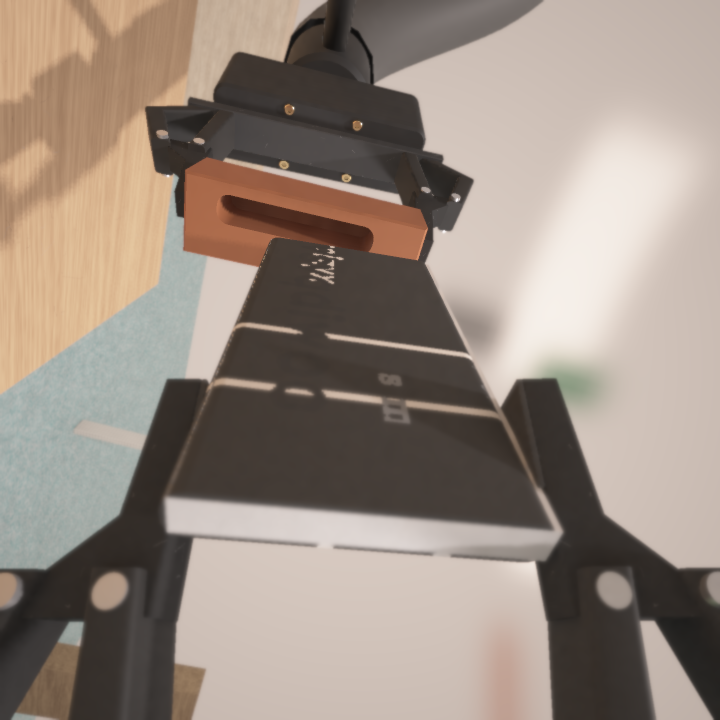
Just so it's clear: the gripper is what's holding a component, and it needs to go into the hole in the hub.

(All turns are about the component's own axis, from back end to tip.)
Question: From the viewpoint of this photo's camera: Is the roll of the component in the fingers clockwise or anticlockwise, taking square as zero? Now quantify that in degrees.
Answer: 10.4 degrees clockwise
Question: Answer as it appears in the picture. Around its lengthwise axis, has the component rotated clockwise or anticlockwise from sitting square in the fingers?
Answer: Clockwise
